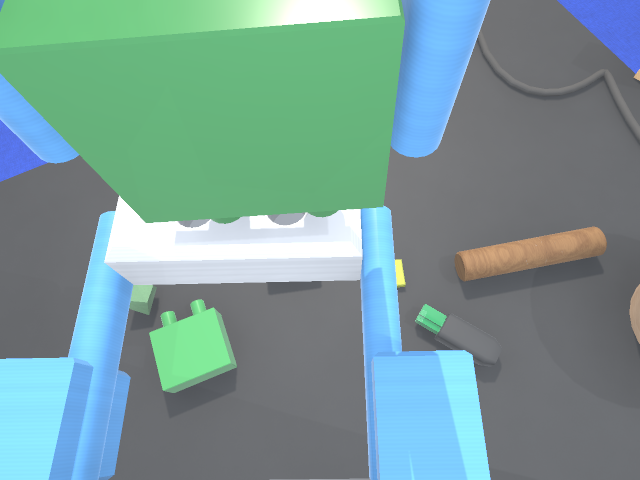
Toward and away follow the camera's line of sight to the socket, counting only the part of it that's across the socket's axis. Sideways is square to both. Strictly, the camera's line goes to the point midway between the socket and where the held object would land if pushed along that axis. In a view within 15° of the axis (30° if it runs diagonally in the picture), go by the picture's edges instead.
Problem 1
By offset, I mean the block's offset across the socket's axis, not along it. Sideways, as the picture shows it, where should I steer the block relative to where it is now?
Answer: Further left
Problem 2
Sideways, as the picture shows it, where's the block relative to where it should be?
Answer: Too far right
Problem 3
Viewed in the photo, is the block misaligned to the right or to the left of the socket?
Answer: Right
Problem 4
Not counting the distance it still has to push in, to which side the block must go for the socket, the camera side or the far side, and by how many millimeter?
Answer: To the far side, 4 mm.
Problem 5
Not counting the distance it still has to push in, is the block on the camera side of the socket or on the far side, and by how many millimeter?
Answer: On the camera side, 4 mm.
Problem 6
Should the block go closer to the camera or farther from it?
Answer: Farther
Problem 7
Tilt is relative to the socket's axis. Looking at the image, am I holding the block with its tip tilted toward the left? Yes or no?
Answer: No
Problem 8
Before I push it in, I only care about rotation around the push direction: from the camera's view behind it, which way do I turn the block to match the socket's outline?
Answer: Clockwise
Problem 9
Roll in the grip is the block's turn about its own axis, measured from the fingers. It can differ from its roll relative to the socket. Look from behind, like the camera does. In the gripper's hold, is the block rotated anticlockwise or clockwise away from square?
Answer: It's rotated anticlockwise by 2 degrees.
